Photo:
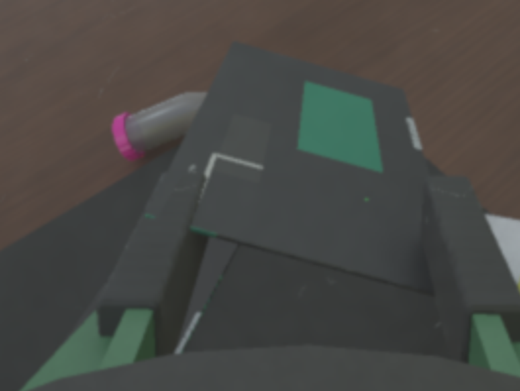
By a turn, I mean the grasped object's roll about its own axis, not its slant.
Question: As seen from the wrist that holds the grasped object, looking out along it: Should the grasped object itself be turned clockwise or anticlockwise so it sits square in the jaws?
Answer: anticlockwise

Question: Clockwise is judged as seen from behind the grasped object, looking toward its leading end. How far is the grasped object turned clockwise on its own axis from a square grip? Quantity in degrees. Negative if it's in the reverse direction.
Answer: 16
